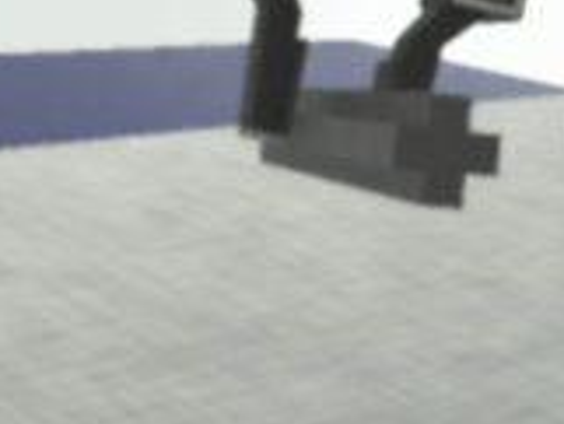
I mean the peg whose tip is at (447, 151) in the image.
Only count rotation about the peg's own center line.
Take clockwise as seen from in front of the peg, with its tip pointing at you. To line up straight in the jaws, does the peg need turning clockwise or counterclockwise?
clockwise
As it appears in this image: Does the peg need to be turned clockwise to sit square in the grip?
yes
